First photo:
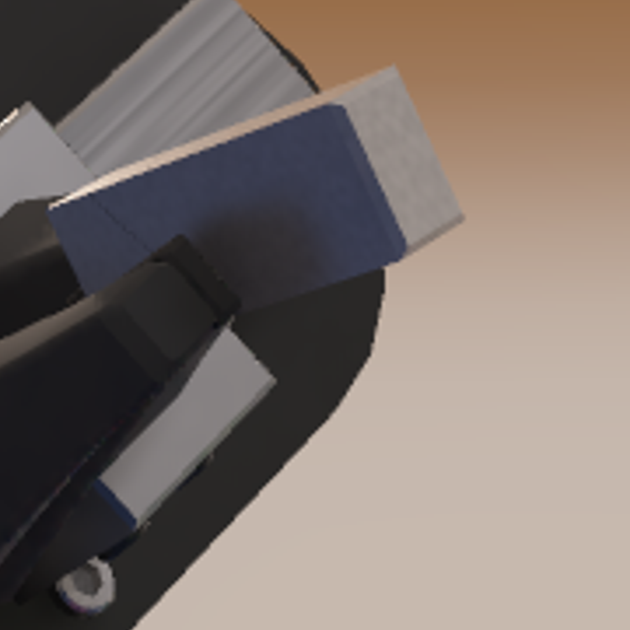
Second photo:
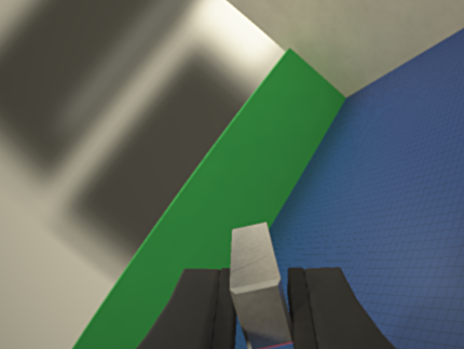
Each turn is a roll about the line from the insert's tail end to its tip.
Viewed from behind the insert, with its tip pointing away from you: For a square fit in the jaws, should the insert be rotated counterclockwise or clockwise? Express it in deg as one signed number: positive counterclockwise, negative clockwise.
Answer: -11.8

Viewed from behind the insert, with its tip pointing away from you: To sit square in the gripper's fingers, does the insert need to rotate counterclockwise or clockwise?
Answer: clockwise

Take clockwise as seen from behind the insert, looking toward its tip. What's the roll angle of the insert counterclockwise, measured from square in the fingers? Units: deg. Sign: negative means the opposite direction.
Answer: 11.8

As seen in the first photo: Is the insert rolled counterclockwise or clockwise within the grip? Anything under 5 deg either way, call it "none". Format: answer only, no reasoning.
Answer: clockwise
